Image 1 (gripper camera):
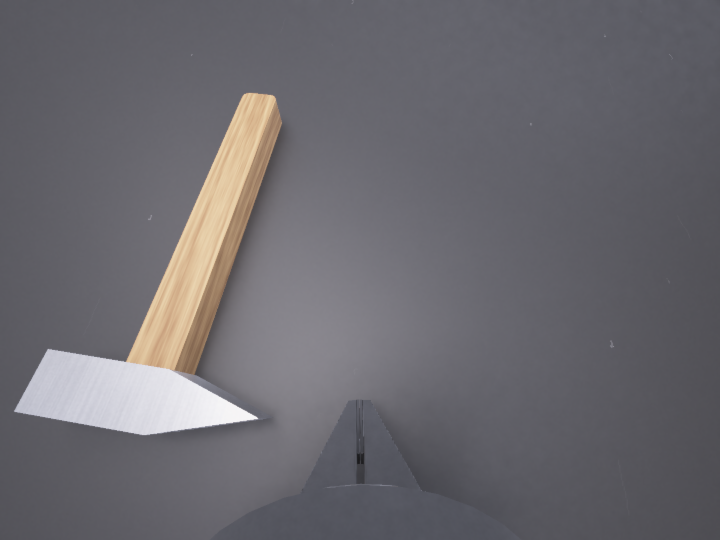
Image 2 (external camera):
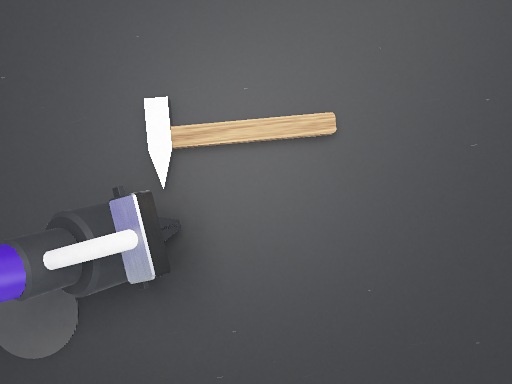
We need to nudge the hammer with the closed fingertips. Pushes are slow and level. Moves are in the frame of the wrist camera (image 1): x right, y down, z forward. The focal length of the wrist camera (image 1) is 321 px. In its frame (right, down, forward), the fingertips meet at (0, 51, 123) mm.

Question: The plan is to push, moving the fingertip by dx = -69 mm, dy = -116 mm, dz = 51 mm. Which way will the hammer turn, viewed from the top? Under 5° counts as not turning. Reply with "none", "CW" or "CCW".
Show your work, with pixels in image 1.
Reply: The push goes from (359, 403) to (231, 151).
In image 1, it goes mostly up.
The center of mass is at (150, 371).
The push's line passes right of the center of mass.
Pushing up, right of the center of mass, turns it counterclockwise.
Answer: CCW
